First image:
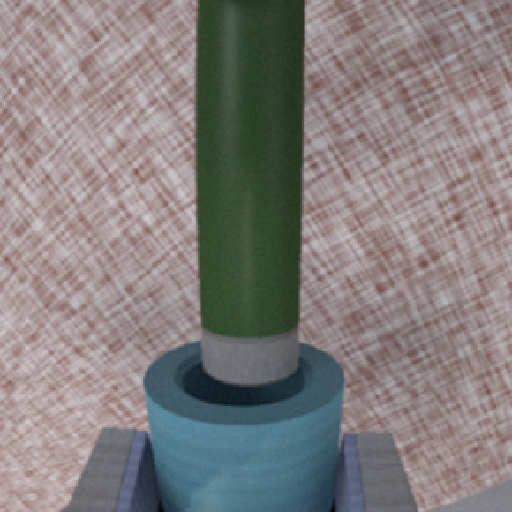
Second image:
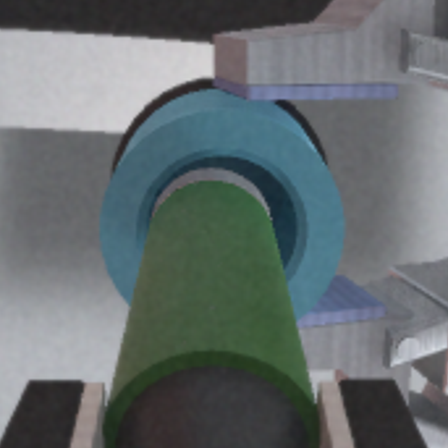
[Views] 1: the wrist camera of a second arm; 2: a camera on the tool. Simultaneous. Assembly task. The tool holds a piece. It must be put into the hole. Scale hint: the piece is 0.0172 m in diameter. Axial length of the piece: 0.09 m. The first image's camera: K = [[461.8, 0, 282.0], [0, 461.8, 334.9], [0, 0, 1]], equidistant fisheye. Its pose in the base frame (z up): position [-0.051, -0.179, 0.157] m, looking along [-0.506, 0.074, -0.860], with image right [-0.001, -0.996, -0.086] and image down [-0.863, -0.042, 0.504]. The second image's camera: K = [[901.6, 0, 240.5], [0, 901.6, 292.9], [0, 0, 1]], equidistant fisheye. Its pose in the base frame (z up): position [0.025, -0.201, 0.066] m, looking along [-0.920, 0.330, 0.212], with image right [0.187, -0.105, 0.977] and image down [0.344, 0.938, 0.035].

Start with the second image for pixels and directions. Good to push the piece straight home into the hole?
Yes. It's lined up and straight, so push it straight in.
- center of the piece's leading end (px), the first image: [250, 367]
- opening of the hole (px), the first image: [243, 371]
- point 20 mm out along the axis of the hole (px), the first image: [241, 260]
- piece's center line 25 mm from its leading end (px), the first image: [249, 227]
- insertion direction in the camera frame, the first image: [-0.01, 0.93, 0.36]
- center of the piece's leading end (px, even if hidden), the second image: [211, 225]
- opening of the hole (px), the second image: [222, 232]
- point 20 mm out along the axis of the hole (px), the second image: [223, 276]
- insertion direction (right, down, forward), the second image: [-0.03, -0.33, 0.94]
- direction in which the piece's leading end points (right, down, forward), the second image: [-0.03, -0.33, 0.94]
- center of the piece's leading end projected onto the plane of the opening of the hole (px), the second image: [211, 224]
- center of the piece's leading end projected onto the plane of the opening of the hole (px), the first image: [250, 367]

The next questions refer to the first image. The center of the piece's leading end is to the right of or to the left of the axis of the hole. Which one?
right
